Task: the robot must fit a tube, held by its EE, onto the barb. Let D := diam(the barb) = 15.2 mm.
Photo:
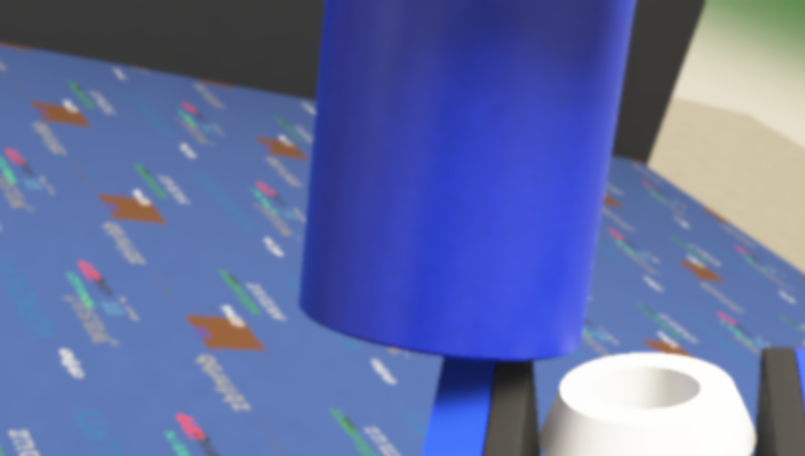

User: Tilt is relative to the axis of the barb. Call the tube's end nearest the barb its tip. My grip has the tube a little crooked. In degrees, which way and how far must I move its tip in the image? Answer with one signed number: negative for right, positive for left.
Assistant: -11°

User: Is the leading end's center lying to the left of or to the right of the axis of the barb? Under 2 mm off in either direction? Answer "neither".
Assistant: Left

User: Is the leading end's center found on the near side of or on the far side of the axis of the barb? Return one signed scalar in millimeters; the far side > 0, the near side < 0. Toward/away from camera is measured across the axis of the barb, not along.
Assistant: +6

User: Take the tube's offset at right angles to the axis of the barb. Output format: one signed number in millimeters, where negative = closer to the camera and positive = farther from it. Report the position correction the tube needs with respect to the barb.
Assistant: -6

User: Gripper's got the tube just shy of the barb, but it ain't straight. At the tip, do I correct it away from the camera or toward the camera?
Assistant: Away

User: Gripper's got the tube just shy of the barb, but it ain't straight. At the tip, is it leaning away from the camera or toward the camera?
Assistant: Toward

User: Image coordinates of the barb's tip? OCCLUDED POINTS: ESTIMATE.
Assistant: (647, 387)

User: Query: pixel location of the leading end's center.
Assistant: (442, 324)

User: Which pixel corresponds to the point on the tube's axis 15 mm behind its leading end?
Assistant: (469, 108)

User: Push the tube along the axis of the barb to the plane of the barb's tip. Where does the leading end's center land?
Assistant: (445, 358)

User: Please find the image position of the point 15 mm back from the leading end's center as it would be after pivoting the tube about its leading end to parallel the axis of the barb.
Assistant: (424, 109)

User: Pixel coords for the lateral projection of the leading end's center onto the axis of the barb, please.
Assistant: (647, 351)

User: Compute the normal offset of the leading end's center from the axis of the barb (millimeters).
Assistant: 15
